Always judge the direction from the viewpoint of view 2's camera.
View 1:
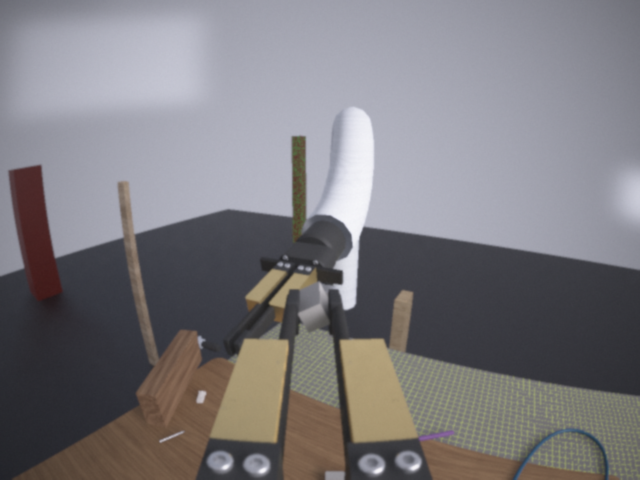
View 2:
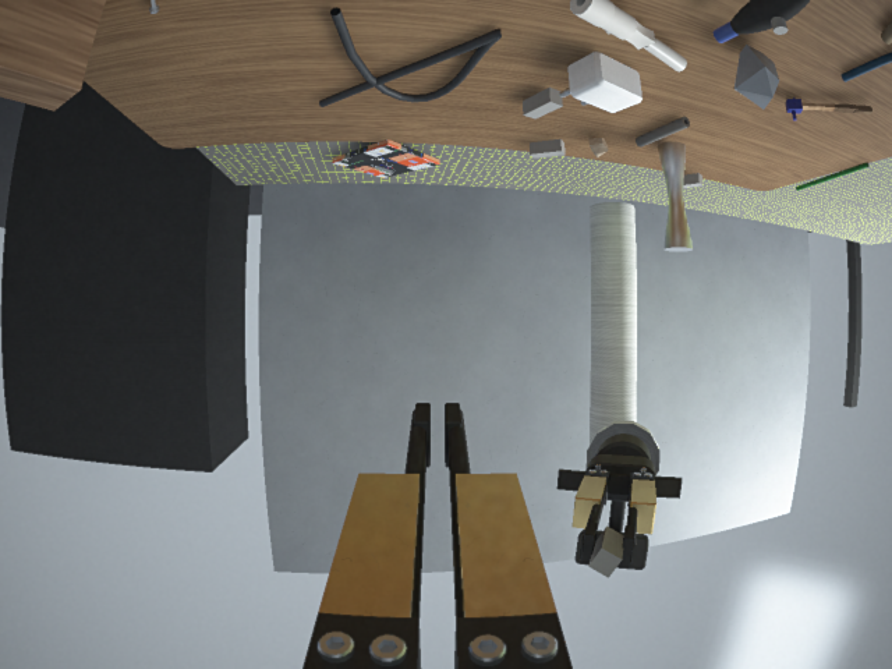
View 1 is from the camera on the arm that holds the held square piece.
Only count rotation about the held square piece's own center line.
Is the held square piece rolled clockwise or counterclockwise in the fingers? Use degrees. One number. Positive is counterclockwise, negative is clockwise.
-26
